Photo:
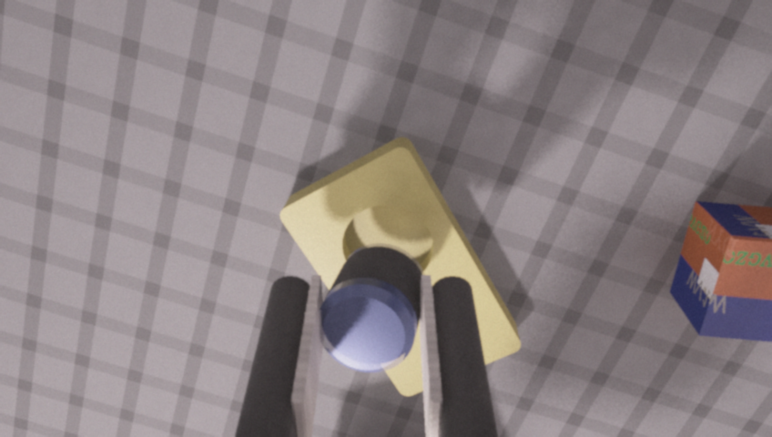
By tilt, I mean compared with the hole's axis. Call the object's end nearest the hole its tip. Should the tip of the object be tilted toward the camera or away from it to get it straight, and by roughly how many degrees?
Toward the camera, 2°

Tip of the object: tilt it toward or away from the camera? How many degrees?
Toward, 2°

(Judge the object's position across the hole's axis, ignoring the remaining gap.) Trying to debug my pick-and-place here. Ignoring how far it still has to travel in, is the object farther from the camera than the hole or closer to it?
Farther

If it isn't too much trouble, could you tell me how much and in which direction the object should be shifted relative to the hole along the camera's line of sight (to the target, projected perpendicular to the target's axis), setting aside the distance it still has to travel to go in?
5 mm toward the camera

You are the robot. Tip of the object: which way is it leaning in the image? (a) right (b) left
a

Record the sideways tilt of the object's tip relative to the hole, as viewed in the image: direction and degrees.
Right, 6°
